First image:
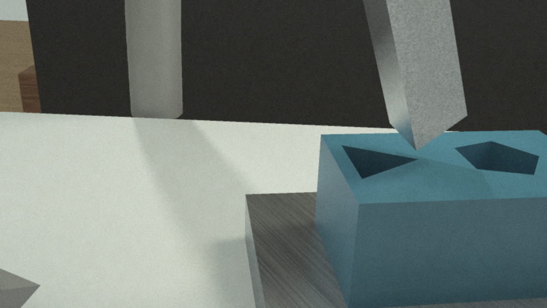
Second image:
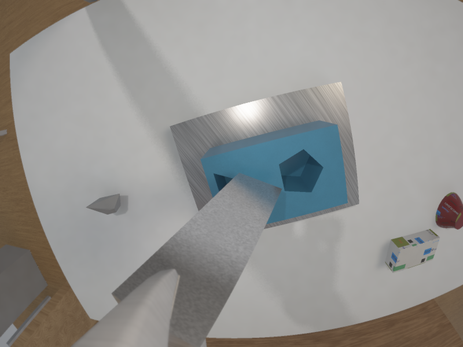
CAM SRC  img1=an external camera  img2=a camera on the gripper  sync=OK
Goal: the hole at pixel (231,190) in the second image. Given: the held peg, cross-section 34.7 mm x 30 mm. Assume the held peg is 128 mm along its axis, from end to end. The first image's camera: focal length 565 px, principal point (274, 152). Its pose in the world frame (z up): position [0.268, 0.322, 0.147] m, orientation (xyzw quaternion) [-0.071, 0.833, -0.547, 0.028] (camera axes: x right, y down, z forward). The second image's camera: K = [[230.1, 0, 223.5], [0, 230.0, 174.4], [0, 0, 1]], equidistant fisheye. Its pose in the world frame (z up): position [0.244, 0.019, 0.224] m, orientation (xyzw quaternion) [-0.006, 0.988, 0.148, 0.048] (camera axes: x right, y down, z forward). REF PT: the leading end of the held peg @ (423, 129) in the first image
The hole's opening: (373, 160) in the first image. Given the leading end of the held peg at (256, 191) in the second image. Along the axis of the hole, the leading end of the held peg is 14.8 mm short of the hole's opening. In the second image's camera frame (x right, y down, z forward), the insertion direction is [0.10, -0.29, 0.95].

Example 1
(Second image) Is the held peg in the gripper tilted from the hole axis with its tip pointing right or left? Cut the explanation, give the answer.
right

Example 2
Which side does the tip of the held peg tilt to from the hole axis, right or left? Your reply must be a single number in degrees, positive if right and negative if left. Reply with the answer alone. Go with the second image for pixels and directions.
17

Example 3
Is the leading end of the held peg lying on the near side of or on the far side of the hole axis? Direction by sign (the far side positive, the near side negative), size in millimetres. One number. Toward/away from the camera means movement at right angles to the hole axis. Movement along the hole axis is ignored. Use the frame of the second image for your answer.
-5.3

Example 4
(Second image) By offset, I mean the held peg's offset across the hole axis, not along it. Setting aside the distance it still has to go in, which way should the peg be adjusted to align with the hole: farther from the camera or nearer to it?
Farther

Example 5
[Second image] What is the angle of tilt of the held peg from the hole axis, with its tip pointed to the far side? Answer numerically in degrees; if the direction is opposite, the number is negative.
-4

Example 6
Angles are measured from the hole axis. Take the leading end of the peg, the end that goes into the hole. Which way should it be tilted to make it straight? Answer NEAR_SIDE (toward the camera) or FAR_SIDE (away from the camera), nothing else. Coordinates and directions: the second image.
FAR_SIDE

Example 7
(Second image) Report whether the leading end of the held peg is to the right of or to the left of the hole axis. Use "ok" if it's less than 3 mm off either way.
right

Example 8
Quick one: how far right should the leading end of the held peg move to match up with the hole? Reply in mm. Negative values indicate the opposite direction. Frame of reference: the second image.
-20.2

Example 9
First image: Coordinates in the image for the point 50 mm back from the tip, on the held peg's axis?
(402, 18)

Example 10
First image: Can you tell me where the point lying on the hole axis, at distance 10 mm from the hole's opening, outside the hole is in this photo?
(376, 139)

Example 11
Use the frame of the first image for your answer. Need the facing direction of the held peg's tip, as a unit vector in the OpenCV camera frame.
[0.28, 0.87, 0.40]

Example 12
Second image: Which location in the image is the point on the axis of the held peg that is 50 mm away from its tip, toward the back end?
(233, 225)

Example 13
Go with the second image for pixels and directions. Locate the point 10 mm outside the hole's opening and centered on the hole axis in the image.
(230, 194)

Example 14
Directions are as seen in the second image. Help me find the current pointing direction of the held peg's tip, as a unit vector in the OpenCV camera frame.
[0.39, -0.33, 0.86]

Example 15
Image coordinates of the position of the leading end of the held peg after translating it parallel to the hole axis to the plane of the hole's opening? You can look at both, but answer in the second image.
(256, 185)

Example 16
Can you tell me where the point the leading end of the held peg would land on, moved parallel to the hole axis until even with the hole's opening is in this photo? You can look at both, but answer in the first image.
(419, 160)

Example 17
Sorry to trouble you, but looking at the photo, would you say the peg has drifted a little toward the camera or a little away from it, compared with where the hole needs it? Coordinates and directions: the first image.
away

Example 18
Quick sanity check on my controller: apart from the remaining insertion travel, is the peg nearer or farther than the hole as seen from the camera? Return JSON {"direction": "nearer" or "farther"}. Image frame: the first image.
{"direction": "farther"}
